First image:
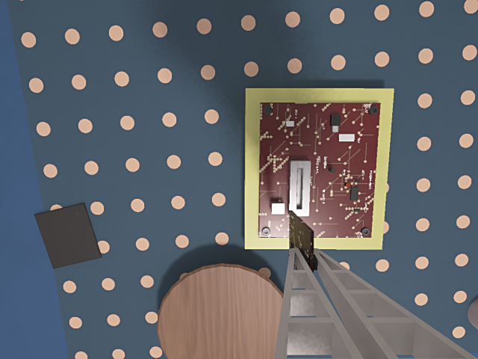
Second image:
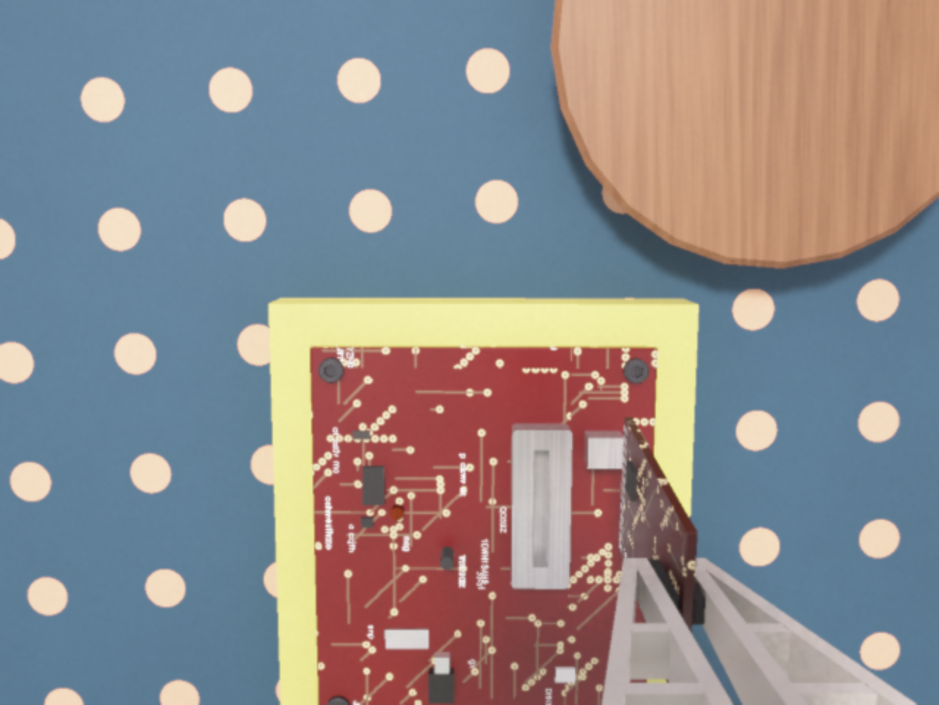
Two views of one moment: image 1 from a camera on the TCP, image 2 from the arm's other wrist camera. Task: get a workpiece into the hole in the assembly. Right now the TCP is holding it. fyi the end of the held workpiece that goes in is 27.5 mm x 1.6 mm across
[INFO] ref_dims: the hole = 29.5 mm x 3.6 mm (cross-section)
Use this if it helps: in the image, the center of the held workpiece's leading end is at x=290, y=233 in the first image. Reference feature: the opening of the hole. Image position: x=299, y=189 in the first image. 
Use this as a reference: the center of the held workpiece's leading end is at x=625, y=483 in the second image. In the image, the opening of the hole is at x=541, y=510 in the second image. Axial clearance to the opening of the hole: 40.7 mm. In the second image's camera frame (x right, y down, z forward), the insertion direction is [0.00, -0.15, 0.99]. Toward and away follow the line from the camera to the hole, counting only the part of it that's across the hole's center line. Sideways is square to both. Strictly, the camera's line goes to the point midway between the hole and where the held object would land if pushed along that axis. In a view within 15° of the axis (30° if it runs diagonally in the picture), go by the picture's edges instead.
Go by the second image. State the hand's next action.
Swing the workpiece's tail end 4° toward the viewer, pivoting on its tip. Move the workpiece 19 mm to the left and 13 mm away from the viewer. Then guide it straight in.
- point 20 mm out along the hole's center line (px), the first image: x=305, y=194
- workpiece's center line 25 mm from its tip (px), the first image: x=298, y=244
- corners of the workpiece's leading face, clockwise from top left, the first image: x=289, y=210, x=291, y=210, x=291, y=255, x=288, y=255
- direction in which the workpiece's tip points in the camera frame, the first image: [0.00, -0.07, 1.00]
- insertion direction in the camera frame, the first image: [0.00, -0.15, 0.99]
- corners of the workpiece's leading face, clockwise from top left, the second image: x=624, y=416, x=632, y=416, x=626, y=548, x=618, y=548
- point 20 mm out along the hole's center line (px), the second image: x=548, y=539
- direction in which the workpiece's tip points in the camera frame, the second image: [0.00, -0.23, 0.97]
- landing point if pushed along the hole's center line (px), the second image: x=597, y=434
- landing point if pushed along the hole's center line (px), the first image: x=281, y=214
